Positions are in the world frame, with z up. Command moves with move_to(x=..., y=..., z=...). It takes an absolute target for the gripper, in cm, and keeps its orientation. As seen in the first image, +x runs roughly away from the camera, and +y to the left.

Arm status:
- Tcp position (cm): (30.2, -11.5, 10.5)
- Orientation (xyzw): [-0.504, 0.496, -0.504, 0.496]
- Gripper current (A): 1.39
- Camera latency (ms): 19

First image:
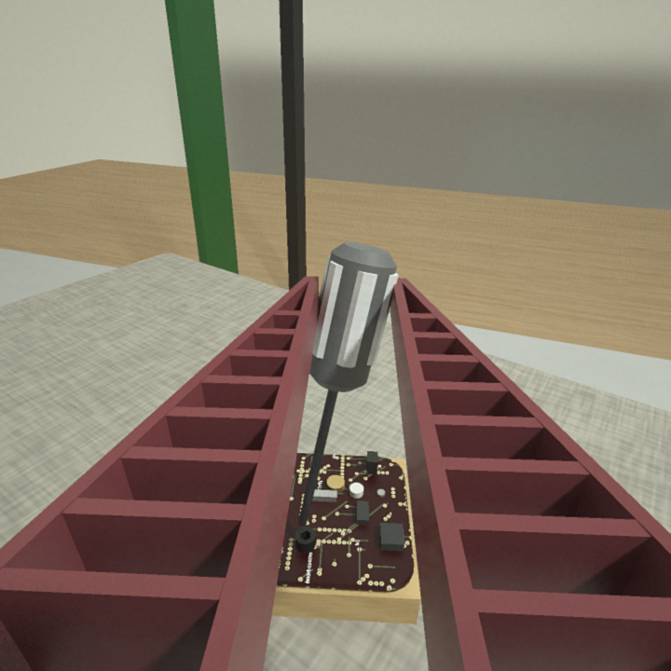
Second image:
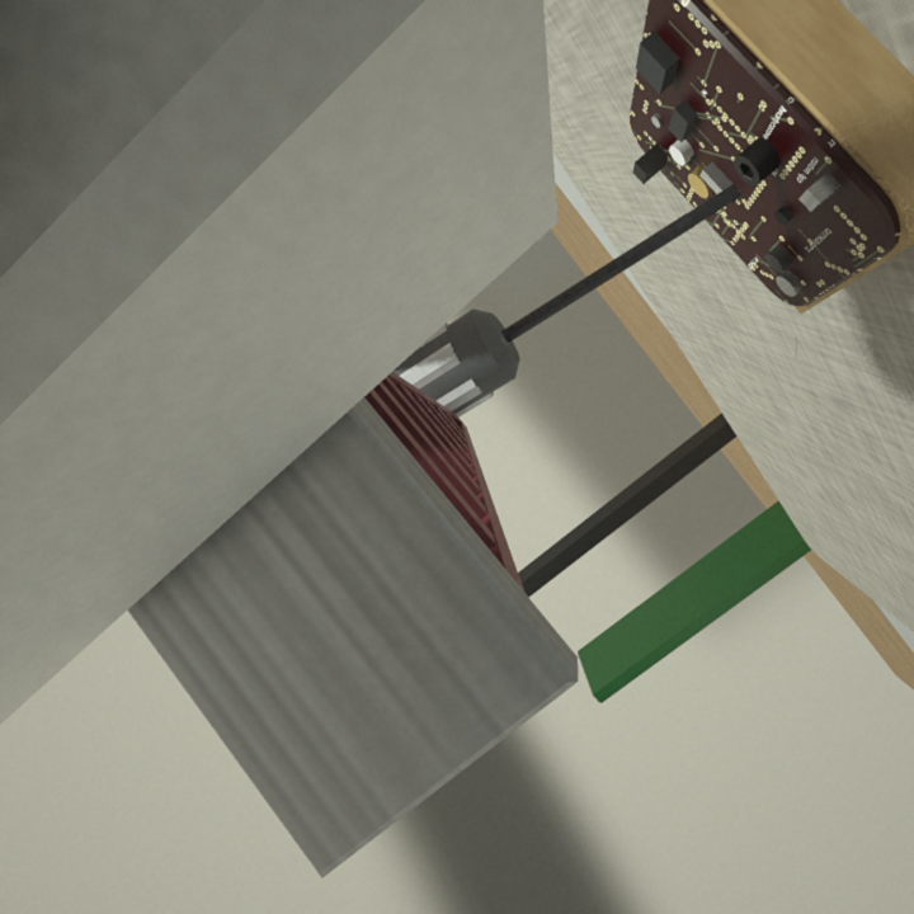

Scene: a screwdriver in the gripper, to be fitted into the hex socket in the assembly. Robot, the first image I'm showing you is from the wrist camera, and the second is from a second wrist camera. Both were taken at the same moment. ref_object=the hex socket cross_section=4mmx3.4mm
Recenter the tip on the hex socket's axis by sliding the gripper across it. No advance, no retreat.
move_to(x=30.0, y=-11.6, z=10.5)
